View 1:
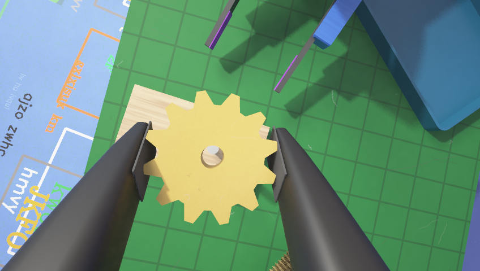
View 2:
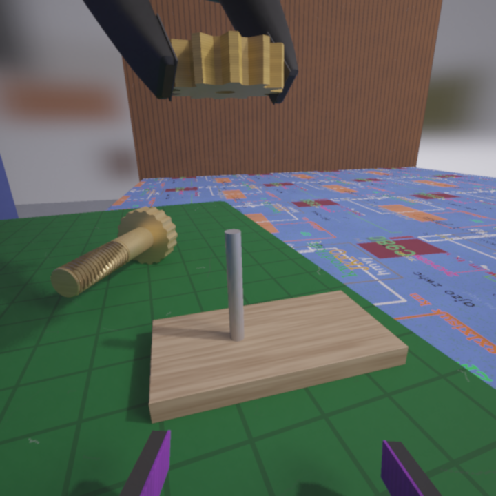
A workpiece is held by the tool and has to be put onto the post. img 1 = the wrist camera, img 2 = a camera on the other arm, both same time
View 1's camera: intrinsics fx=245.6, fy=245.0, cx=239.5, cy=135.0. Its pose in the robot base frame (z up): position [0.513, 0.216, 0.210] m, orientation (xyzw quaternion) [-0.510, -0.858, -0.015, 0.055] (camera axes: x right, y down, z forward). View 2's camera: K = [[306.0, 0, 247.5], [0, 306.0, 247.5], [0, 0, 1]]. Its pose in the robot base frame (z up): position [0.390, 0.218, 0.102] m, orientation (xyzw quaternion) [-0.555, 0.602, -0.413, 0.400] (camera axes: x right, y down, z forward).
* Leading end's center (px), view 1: x=212, y=155
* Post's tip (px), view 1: x=213, y=148
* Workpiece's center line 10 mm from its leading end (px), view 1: x=212, y=156
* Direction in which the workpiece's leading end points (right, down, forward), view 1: [-0.11, 0.03, 0.99]
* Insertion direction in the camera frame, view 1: [-0.11, 0.03, 0.99]
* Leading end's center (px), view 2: x=225, y=92
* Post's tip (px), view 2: x=232, y=231
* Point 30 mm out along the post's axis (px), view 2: x=229, y=158
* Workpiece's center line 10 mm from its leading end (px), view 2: x=223, y=61
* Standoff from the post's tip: 54 mm
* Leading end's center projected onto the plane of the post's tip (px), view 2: x=231, y=230
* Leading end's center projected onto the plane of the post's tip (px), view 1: x=212, y=150

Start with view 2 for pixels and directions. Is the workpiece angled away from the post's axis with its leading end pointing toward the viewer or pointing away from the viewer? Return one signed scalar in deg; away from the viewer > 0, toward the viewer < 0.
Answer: 0

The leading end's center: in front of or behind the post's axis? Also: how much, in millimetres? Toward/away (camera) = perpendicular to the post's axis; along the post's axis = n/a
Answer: Behind, 1 mm

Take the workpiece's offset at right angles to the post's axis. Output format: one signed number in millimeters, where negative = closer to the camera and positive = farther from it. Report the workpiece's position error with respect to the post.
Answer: 1
